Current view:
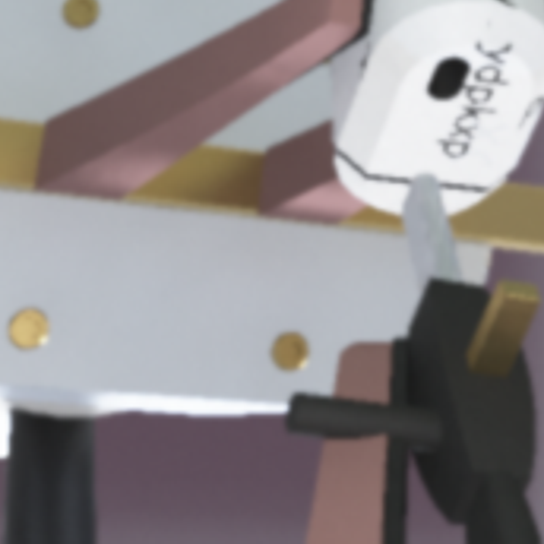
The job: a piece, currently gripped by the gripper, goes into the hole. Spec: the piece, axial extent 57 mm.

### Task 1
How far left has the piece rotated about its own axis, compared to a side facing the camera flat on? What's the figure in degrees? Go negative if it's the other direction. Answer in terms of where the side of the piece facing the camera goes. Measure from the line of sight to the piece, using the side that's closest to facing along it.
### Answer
-30
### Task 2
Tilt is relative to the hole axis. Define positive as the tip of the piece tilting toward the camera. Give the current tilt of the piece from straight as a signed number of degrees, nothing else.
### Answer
-12
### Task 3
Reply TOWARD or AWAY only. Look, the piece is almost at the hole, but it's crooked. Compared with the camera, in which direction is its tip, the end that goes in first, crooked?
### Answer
AWAY
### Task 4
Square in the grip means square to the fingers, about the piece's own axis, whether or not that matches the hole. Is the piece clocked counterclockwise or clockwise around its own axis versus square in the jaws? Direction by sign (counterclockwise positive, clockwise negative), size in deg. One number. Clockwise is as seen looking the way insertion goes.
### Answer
-22
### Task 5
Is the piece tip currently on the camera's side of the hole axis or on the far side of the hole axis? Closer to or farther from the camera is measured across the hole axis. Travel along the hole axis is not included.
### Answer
Camera's side
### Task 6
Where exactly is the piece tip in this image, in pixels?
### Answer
(419, 194)
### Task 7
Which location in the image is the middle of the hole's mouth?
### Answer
(448, 78)
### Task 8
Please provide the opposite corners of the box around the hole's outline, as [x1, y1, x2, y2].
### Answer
[428, 58, 468, 99]
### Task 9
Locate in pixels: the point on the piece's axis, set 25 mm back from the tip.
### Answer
(483, 468)
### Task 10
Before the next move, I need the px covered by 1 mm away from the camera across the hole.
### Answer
8.8
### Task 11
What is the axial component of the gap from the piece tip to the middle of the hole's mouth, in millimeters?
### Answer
11.8 mm
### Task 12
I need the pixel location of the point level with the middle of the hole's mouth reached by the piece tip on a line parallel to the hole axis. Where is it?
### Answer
(407, 72)
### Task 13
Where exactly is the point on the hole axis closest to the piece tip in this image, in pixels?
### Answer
(463, 200)
